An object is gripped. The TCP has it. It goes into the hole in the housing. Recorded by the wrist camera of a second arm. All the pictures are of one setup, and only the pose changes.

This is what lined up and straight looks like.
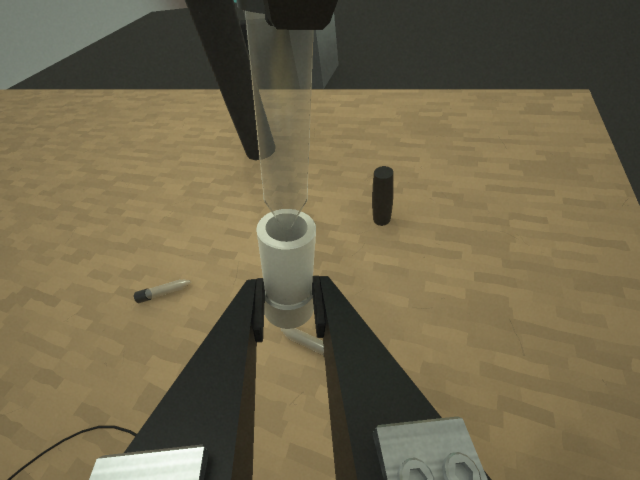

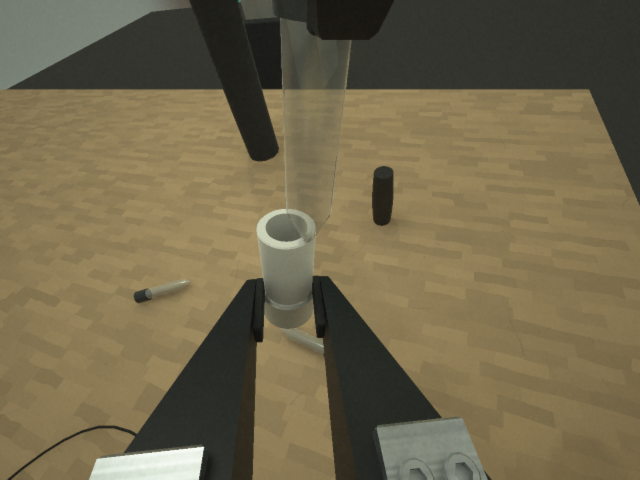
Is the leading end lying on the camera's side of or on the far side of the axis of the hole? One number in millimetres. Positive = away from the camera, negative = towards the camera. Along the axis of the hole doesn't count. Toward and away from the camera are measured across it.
-5.1

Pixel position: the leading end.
(307, 238)

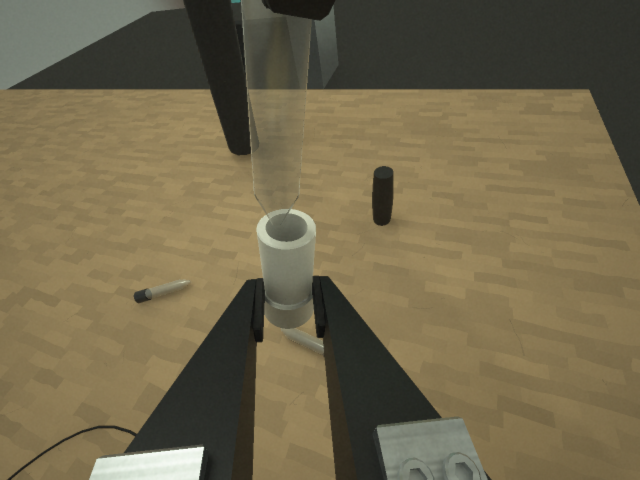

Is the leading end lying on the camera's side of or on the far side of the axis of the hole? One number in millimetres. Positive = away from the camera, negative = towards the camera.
-0.5

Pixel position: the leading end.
(276, 222)

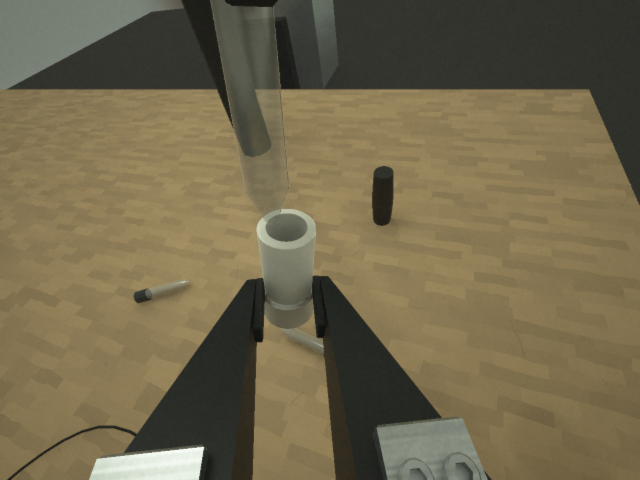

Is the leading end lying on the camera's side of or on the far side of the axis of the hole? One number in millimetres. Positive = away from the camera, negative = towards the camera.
-0.8

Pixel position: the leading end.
(272, 222)

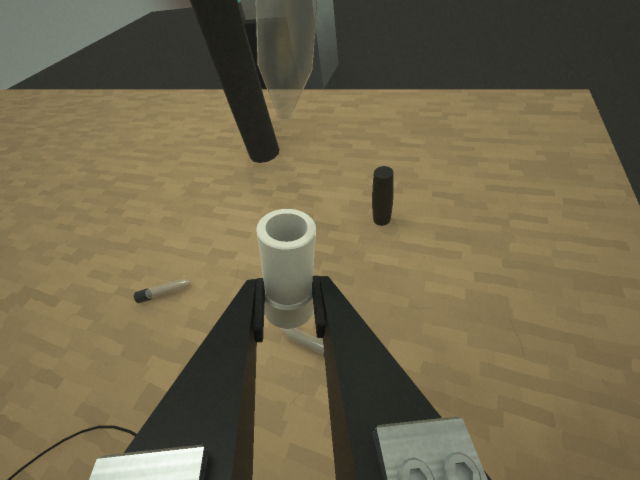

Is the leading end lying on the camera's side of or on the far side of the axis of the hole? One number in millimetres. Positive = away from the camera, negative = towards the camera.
7.7

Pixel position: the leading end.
(284, 116)
